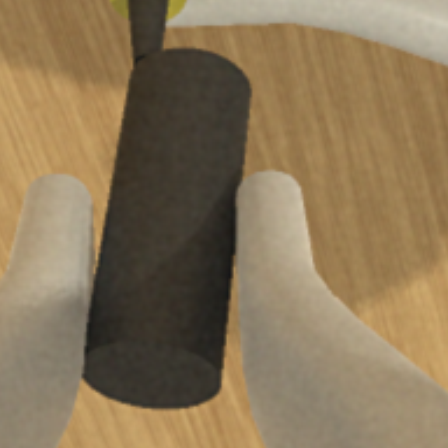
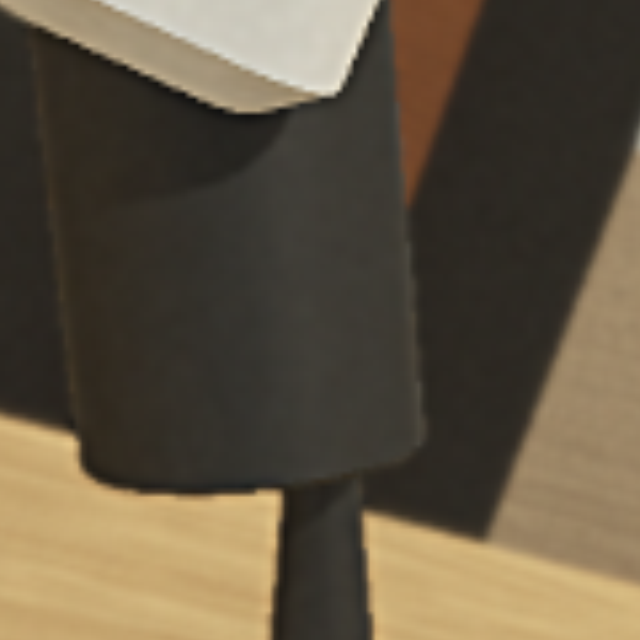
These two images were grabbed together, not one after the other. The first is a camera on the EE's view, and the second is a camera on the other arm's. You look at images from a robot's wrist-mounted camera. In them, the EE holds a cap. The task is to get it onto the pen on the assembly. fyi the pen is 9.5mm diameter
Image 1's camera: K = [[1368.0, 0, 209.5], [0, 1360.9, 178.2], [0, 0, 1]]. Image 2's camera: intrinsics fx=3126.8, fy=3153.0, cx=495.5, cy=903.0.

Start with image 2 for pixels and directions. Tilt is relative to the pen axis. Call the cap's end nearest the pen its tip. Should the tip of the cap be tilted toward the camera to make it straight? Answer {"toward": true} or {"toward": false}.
{"toward": false}

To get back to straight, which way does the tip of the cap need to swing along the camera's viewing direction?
Away from the camera

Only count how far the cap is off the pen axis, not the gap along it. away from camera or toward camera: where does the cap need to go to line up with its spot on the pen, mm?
away from camera, 4.3 mm

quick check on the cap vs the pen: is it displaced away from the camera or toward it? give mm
toward the camera, 4.3 mm

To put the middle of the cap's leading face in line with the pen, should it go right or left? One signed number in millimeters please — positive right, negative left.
2.6

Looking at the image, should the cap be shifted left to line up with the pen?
No
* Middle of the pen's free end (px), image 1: [146, 64]
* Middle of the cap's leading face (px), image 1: [190, 86]
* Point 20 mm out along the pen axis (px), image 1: [143, 211]
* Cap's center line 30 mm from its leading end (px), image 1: [155, 336]
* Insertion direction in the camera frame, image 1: [-0.02, -0.75, 0.66]
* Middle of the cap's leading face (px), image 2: [252, 457]
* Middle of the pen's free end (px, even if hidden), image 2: [321, 447]
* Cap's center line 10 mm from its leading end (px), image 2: [226, 183]
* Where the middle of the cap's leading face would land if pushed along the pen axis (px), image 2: [253, 484]
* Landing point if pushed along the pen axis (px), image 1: [190, 79]

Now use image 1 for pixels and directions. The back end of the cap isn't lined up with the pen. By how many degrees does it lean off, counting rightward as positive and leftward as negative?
-6°
